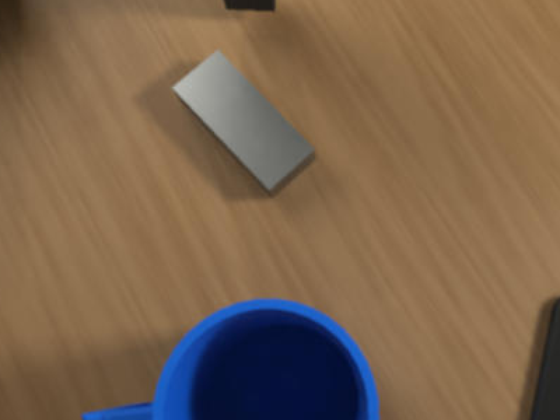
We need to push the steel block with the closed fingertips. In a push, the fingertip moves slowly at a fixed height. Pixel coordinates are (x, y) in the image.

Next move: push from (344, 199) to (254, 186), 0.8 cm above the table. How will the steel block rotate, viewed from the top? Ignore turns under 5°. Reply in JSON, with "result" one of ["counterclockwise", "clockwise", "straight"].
{"result": "clockwise"}
